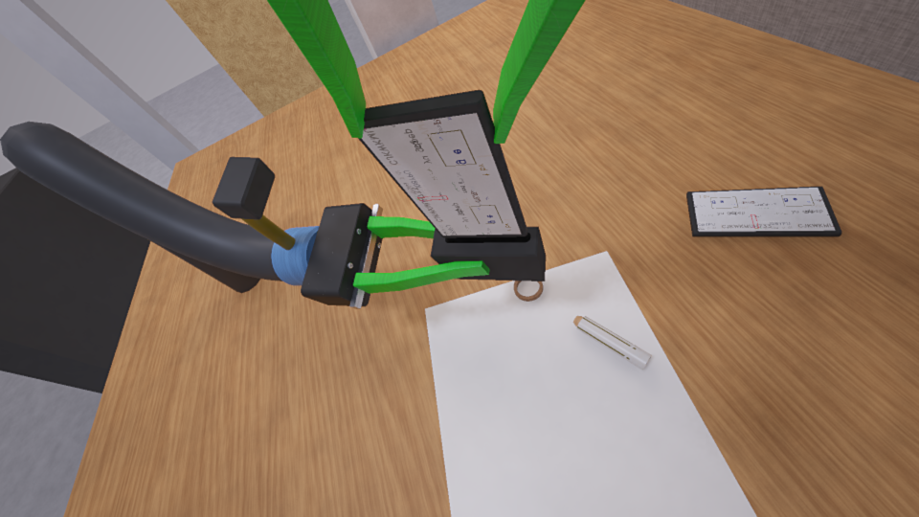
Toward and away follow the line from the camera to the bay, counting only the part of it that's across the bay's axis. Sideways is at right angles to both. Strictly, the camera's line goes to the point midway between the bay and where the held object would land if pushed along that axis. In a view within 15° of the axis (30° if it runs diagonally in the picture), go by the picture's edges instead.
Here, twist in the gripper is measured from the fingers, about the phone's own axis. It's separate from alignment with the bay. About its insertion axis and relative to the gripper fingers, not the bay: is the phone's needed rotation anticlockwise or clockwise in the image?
anticlockwise
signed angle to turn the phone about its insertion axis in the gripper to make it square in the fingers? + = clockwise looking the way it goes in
-8°
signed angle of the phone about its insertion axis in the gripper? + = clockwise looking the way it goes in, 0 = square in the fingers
+8°
